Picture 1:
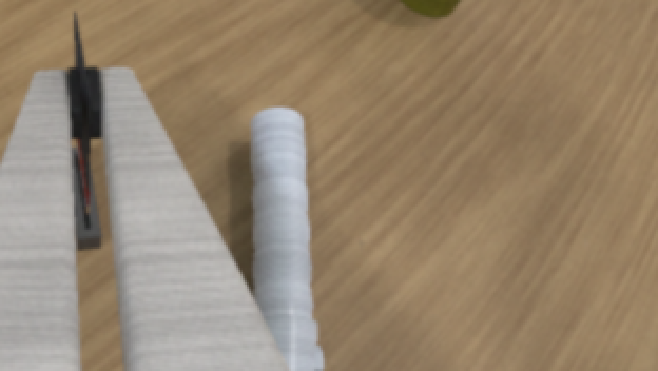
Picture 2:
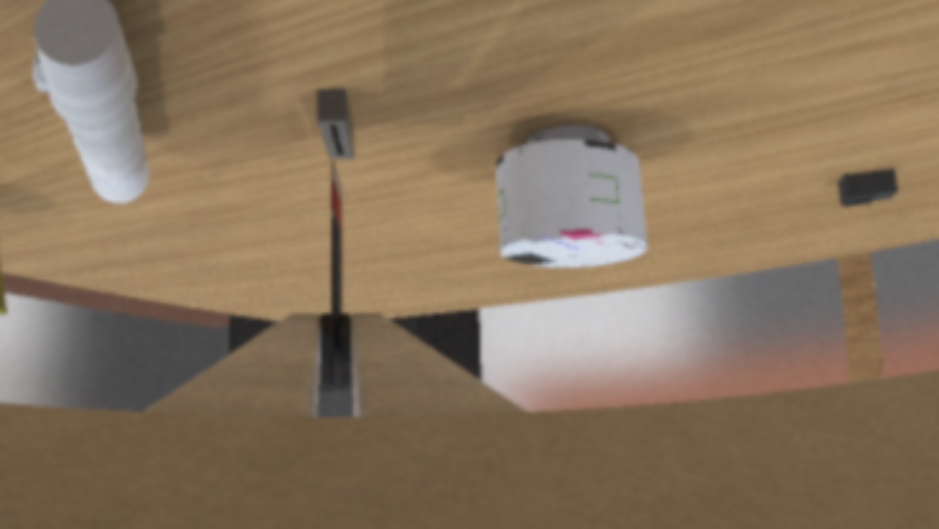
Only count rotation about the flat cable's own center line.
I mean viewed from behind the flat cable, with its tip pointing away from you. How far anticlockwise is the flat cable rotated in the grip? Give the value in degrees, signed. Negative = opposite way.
5

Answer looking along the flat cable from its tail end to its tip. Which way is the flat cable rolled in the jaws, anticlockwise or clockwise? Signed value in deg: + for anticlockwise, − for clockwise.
5

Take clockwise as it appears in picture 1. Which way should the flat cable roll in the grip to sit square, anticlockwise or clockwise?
Clockwise

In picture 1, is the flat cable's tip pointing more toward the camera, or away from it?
Away
